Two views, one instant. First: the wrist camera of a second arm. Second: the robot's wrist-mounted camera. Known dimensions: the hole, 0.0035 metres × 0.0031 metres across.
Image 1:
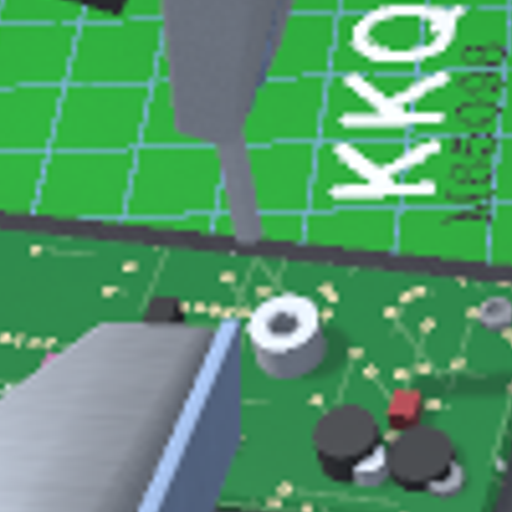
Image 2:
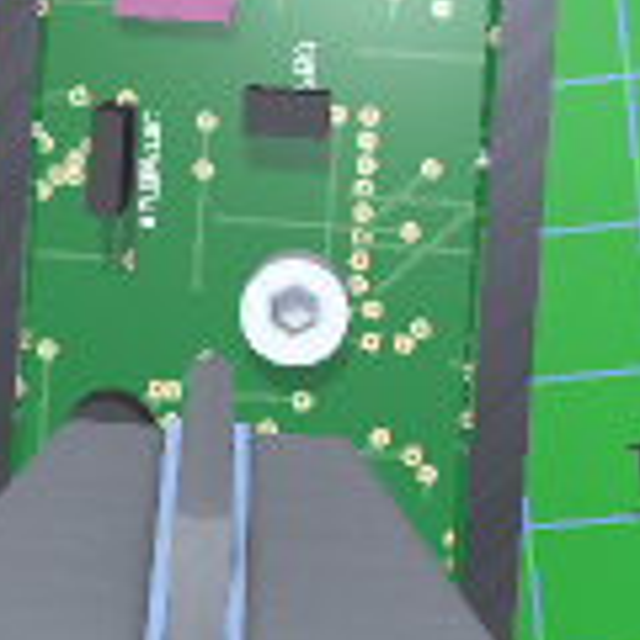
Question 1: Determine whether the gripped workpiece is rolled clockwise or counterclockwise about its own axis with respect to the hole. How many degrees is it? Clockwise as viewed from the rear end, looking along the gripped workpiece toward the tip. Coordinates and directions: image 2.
Unclear from this view: probably between 20 degrees clockwise and 8 degrees counterclockwise. I'd look again from closer, or from another side.

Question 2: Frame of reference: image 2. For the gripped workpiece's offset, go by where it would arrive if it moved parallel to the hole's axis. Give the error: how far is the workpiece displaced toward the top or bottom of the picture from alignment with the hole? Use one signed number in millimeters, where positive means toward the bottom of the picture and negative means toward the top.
+1 mm
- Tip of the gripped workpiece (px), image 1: [249, 235]
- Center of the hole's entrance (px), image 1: [283, 322]
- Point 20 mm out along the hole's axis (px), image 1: [251, 199]
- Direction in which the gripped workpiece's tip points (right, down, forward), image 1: [0.03, 0.78, 0.62]
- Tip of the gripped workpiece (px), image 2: [211, 376]
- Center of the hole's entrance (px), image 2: [294, 312]
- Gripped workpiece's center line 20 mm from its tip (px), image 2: [206, 454]
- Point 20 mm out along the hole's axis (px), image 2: [281, 366]
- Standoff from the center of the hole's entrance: 20 mm
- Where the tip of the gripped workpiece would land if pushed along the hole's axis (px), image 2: [231, 323]
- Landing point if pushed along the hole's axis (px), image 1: [280, 355]

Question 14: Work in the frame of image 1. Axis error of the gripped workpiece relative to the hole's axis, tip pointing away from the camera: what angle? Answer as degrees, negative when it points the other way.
-3
